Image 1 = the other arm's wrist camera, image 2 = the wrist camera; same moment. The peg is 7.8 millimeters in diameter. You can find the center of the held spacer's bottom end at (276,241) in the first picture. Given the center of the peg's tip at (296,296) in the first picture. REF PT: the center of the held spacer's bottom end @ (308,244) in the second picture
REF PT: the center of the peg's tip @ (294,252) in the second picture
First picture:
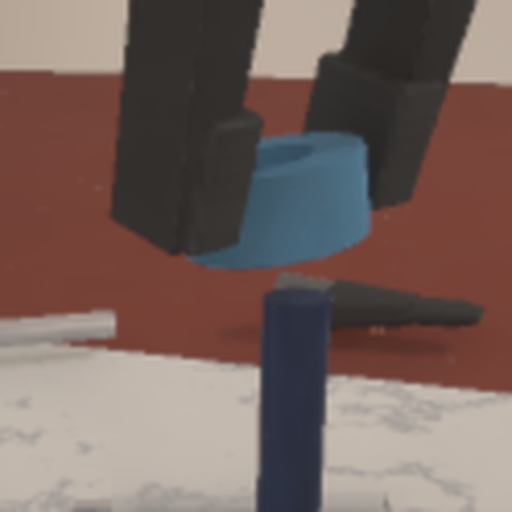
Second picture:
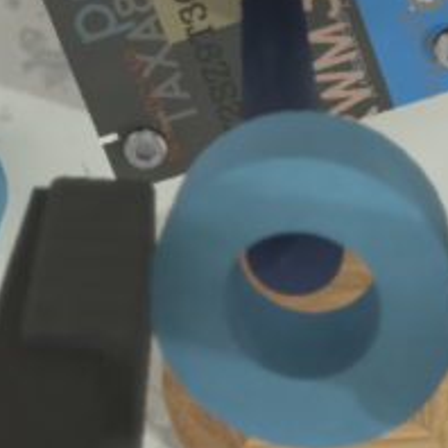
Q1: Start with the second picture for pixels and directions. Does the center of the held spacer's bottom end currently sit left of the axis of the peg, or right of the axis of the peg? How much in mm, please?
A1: 1.1 mm right
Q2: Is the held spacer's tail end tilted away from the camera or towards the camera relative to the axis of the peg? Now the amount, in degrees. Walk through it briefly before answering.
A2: Leading end at (308,244)
10 mm back along its center line: (300,307)
If it were straight, that would be at (316,319)
The difference has a component of 12.0 px towards the camera
At about 13.34 px/mm, that's 12.0 / 13.34 = 0.9 mm
Its tail end leans asin(0.9 / 10) = 5° that way, so its leading end points away from the camera
=> 5° towards
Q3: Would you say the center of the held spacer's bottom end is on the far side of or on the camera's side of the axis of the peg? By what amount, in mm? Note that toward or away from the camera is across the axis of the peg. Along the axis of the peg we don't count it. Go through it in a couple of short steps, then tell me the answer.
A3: The second picture: leading end at (308,244), peg at (294,252)
The first picture: leading end at (276,241), peg at (296,296)
Let g be the gap along the axis, d the offset away from the second picture's camera, and s the offset to the right in the second picture
s ≈ 1.1 mm
In the second picture it looks -0.5 mm out along the axis: 0.49 g + 0.87 d - 0.01 s = -0.5
In the first picture it looks 6.2 mm out along the axis: 0.96 g - 0.15 d + 0.22 s = 6.2
Solving: g = 5.6 mm, d = -3.7 mm
=> 3.7 mm to the camera's side
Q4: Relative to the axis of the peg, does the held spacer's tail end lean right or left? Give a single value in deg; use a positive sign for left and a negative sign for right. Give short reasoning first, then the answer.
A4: Leading end at (308,244)
10 mm back along its center line: (300,307)
If it were straight, that would be at (316,319)
The difference has a component of 14.8 px left
At about 14.95 px/mm, that's 14.8 / 14.95 = 1.0 mm
Its tail end leans asin(1.0 / 10) = 6° that way, so its leading end points right
=> 6
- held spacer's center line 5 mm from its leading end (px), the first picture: (272,198)
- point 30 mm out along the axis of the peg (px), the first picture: (307,19)
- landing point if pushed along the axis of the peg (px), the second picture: (304,209)
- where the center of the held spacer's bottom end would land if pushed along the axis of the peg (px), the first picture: (275,289)
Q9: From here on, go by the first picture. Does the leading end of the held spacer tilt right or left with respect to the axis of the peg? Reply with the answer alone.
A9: right
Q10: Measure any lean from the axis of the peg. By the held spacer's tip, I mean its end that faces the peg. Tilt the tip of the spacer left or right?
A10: Left
